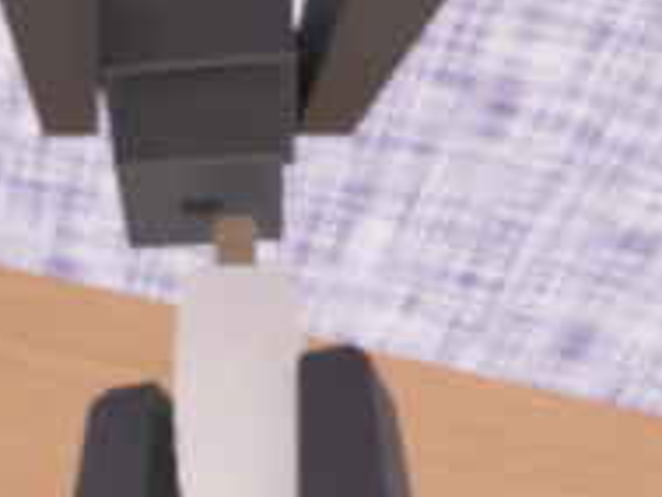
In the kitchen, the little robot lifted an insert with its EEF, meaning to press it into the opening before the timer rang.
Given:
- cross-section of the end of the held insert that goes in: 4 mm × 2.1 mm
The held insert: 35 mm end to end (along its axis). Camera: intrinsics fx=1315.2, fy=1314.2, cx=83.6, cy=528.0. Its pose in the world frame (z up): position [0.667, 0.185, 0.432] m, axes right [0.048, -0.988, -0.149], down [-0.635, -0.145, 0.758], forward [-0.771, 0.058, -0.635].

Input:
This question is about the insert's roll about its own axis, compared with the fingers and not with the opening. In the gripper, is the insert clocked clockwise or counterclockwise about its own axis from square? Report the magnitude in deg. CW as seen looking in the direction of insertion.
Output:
Unclear from this view: probably between 37 degrees clockwise and 3 degrees clockwise. I'd look again from closer, or from another side.
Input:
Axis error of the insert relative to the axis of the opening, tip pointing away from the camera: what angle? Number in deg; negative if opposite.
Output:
+8
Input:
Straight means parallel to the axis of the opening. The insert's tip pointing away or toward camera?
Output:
away
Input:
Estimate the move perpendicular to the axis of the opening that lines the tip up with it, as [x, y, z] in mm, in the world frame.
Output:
[-0.1, 3.3, 0.4]
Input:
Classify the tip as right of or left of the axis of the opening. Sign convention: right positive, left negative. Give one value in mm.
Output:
+3.4
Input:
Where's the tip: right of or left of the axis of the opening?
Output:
right
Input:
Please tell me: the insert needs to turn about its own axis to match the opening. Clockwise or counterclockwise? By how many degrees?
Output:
Unclear from this view: probably between 9 degrees clockwise and 25 degrees counterclockwise. I'd look again from closer, or from another side.
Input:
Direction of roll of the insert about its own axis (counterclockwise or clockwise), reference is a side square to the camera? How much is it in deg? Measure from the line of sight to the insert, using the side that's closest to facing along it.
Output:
Hard to tell from this view: probably between 20 degrees clockwise and 14 degrees counterclockwise. A closer look or another angle would help.
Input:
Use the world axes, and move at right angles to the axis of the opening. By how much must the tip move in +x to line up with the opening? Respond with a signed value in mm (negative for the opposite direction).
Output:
-0.1
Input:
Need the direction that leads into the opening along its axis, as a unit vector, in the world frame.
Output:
[0.31, 0.13, -0.94]
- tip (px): (236, 222)
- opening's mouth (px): (201, 207)
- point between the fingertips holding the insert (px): (240, 386)
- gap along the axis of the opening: 1.8 mm
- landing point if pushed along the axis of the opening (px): (235, 207)
